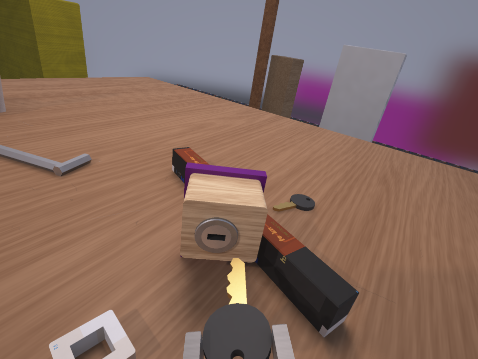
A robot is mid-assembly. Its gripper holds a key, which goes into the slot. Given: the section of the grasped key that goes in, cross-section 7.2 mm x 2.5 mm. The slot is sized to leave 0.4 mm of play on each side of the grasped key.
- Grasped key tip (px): (235, 260)
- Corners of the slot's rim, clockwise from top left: (207, 233), (225, 235), (224, 240), (206, 239)
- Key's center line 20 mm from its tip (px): (236, 303)
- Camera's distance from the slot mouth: 11.8 cm
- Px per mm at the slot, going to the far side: 1.8
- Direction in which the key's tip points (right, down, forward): [-0.02, -0.48, 0.88]
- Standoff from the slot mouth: 9.8 mm
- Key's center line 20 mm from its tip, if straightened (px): (237, 302)
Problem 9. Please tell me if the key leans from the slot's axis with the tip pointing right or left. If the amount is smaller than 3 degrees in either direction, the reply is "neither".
neither
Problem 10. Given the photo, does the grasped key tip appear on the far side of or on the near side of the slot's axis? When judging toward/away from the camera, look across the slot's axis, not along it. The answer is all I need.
Far side
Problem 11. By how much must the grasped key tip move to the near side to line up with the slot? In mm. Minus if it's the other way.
4.1
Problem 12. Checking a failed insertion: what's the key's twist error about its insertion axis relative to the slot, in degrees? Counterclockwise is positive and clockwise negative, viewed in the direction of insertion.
10°
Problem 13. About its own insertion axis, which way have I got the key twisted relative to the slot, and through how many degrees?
Counterclockwise, through 10 degrees.
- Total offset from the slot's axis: 9.2 mm
